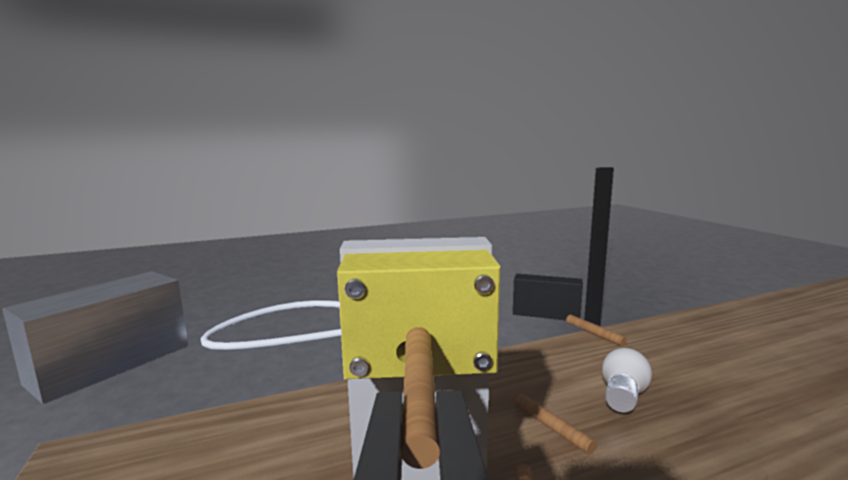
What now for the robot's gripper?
Tilt the gripped peg's back end 2° right, pivoting on its leading end. Shift the gripped peg 3.6 mm left and 6.9 mm away from the camera. Then slide it straight in.
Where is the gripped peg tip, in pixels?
(418, 338)
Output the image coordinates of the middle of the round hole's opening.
(408, 352)
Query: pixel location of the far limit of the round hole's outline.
(409, 363)
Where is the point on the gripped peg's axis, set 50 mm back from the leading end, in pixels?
(420, 442)
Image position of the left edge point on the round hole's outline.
(395, 353)
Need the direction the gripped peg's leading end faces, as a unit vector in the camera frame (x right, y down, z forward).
[-0.02, -0.24, 0.97]
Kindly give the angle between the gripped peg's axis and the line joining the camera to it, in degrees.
26°
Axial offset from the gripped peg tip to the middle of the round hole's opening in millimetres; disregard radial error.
4.6 mm
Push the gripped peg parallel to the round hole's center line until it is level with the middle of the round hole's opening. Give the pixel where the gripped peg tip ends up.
(417, 332)
